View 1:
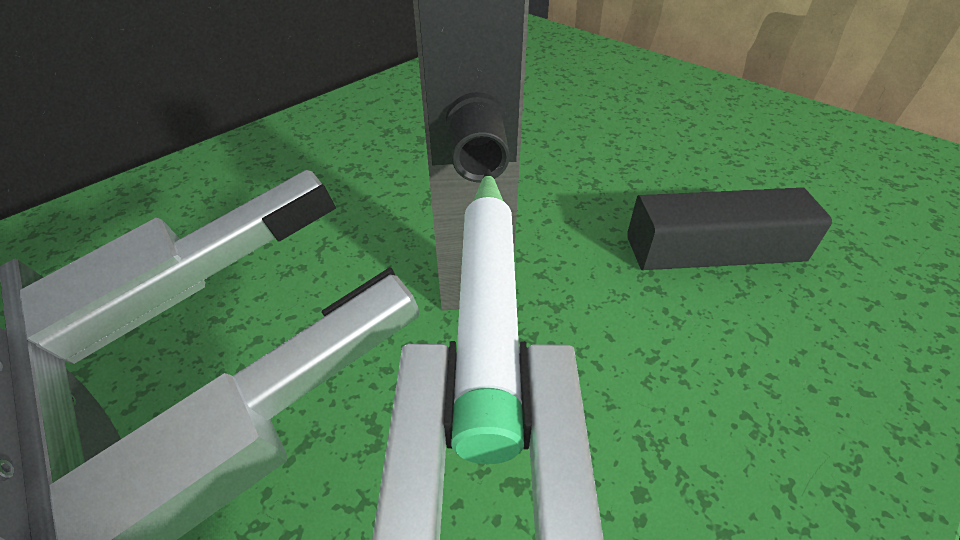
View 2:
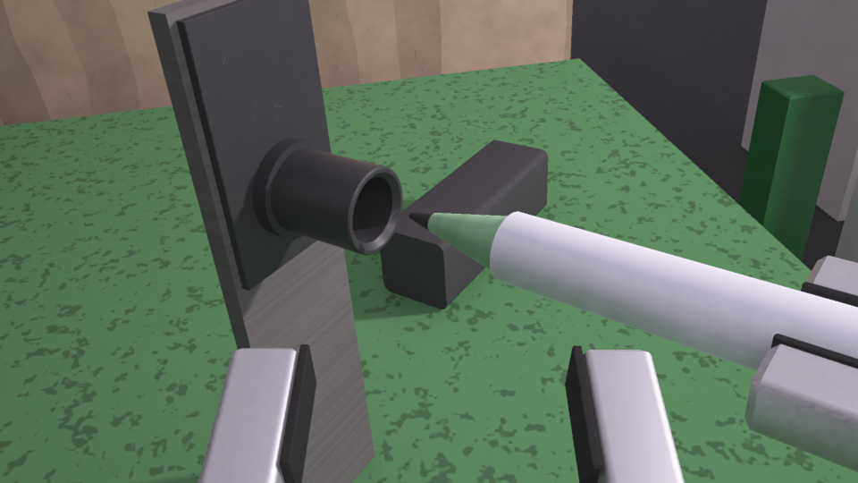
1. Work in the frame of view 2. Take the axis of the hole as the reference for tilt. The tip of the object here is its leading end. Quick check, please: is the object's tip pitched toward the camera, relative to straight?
No
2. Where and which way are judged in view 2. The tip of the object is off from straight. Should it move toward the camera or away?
toward
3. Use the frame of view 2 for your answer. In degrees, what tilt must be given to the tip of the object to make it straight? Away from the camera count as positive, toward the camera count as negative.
-5°
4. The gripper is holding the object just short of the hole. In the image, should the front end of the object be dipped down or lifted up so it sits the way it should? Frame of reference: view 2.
down
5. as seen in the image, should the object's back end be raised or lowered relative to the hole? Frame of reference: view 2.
it should be raised.
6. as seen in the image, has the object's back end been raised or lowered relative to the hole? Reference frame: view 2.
it's been lowered.
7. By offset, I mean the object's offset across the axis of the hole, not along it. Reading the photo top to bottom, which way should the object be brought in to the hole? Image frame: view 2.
Toward the bottom
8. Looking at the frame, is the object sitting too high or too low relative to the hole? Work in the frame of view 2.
Too high
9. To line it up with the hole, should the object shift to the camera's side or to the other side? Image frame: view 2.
the camera's side
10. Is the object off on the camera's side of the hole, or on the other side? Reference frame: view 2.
the other side
